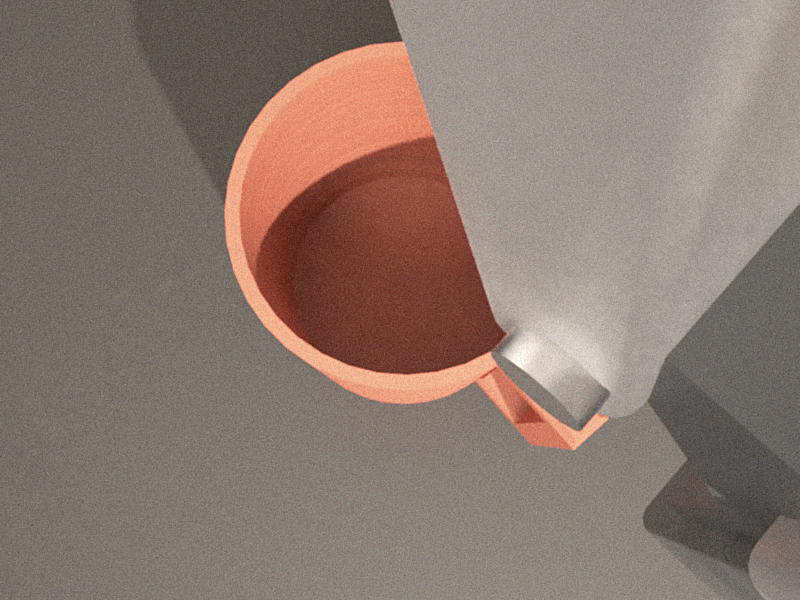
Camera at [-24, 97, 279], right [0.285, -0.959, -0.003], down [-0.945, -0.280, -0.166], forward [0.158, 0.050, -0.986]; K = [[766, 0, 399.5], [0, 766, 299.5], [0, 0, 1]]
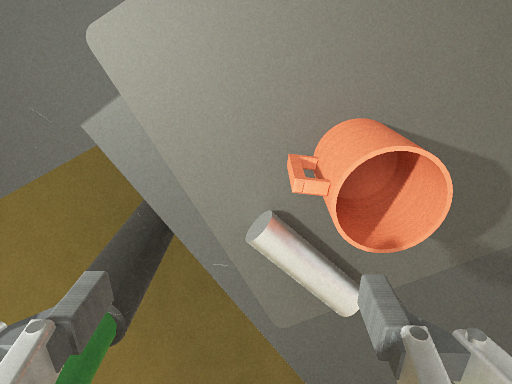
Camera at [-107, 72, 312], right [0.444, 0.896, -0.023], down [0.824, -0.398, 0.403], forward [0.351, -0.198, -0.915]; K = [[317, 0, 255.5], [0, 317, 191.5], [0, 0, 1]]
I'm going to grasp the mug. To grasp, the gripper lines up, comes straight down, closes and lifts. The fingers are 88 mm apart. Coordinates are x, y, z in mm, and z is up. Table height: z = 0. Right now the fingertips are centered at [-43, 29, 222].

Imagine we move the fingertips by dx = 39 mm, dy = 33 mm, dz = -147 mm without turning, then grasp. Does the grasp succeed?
Yes.

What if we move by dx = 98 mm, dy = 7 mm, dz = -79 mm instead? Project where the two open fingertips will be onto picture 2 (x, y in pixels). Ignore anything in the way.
[255, 307] and [383, 309]

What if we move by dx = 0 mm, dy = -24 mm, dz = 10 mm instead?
[43, 327] and [298, 332]

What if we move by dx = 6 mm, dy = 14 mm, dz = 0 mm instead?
[153, 285] and [402, 288]

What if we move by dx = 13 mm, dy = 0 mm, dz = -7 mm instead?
[139, 298] and [365, 301]

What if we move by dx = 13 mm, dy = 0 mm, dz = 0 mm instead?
[133, 311] and [370, 315]

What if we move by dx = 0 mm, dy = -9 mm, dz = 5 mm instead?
[83, 304] and [336, 308]

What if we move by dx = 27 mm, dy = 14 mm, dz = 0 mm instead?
[183, 325] and [417, 328]
